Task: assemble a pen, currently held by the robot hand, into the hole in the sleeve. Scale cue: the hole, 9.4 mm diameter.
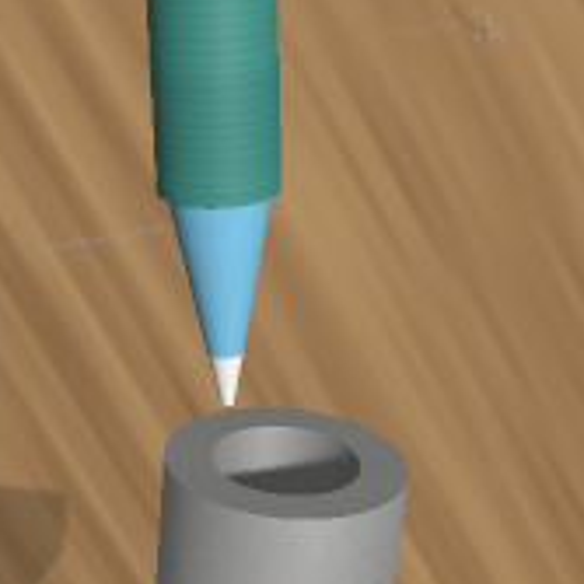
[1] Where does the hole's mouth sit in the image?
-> (285, 459)
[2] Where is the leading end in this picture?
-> (227, 403)
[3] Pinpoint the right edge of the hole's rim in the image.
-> (361, 466)
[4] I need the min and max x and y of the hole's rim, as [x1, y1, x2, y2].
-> [210, 426, 360, 495]
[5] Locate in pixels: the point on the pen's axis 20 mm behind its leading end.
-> (214, 76)
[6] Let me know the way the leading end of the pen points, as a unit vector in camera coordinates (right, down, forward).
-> [0.06, 0.93, 0.38]
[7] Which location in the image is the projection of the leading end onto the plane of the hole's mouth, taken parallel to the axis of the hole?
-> (221, 477)
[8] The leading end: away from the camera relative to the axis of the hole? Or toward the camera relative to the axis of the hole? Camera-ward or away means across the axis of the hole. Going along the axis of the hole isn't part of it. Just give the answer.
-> Toward
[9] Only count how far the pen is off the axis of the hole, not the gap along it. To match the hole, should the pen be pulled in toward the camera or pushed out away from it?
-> Pushed out
